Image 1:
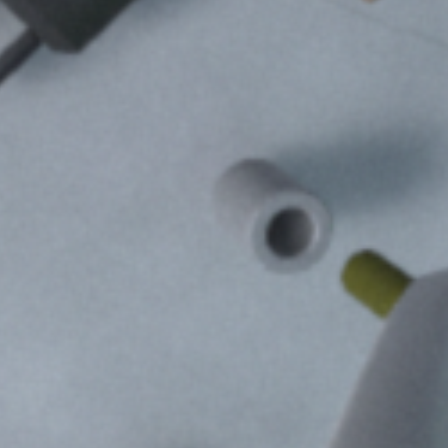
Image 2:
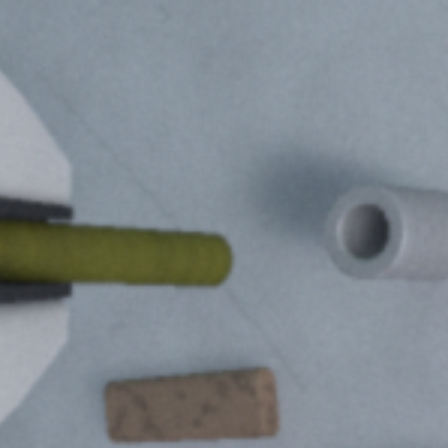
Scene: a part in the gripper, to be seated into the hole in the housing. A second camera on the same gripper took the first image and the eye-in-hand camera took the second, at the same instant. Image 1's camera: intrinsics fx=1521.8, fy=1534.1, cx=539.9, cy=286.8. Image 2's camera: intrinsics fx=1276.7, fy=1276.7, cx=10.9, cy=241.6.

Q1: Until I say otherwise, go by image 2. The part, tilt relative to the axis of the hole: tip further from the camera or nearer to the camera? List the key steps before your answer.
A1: Tip at (215, 260)
30 mm back along its center line: (34, 251)
If it were straight, that would be at (40, 255)
The difference has a component of 6.3 px further from the camera
At about 5.89 px/mm, that's 6.3 / 5.89 = 1.1 mm
Its rear end leans asin(1.1 / 30) = 2° that way, so its tip points nearer to the camera
Answer: Nearer

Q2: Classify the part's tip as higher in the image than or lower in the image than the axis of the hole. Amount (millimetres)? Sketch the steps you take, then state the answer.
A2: Tip at (215, 260), hole at (363, 231)
Gap along the axis ≈ 31.8 mm
Pushed straight in, it lands at (361, 264)
Its miss has a component of 32.8 px toward the bottom of the picture
Scale that way ≈ 6.96 px/mm
Offset = 32.8 / 6.96 = 4.7 mm
Answer: Lower, 4.7 mm
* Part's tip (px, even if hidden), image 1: (362, 272)
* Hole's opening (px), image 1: (291, 233)
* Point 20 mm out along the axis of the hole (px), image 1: (340, 274)
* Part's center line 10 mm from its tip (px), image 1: (394, 296)
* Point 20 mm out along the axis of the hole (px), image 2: (275, 226)
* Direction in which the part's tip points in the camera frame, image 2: [0.78, 0.04, 0.62]
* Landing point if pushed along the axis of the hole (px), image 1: (282, 206)

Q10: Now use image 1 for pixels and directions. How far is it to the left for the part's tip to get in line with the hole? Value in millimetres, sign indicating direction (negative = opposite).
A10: -1.3

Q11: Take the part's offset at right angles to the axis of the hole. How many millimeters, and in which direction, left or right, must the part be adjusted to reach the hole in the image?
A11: 1.3 mm, right
